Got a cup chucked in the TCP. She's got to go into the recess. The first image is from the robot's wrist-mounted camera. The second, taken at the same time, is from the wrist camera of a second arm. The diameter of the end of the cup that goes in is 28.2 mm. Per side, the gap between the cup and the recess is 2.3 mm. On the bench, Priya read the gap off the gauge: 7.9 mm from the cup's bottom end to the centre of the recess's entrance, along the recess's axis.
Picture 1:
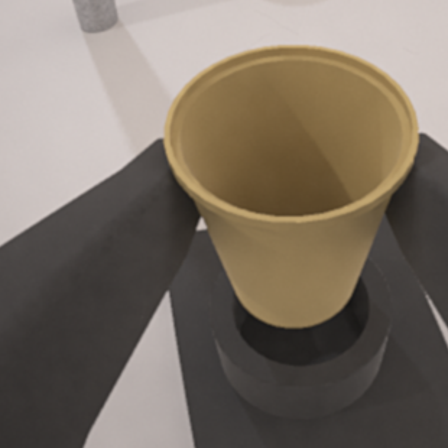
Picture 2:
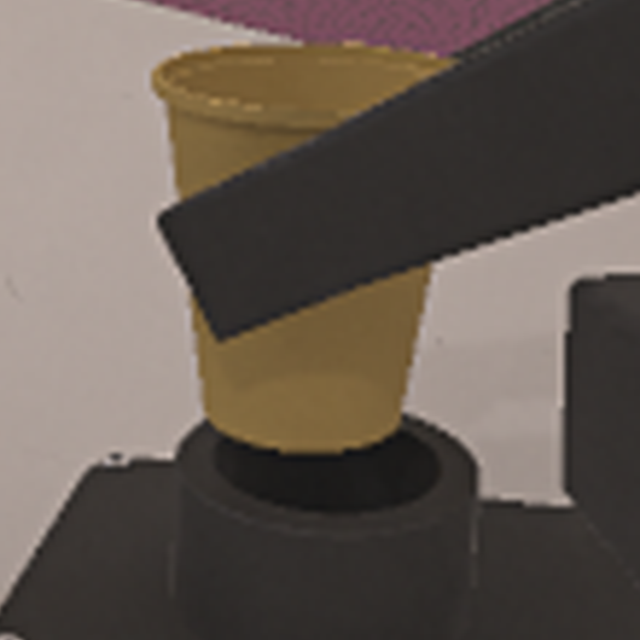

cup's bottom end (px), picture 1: (294, 273)
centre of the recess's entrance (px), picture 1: (300, 303)
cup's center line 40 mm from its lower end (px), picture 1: (291, 154)
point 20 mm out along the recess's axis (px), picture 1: (300, 257)
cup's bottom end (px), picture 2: (301, 408)
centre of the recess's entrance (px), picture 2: (326, 459)
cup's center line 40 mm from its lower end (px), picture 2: (312, 136)
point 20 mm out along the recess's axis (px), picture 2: (332, 330)
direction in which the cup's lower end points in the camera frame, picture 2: [0.00, 0.95, 0.31]
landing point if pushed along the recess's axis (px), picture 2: (299, 458)
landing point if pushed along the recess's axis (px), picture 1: (294, 290)
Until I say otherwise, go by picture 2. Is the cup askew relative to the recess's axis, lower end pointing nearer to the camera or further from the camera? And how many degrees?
0°
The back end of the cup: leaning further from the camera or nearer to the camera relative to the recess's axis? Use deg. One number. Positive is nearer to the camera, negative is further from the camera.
0
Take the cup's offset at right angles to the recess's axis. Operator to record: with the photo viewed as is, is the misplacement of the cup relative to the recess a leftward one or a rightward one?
Leftward
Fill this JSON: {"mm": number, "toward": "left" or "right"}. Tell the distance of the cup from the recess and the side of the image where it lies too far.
{"mm": 3.9, "toward": "left"}
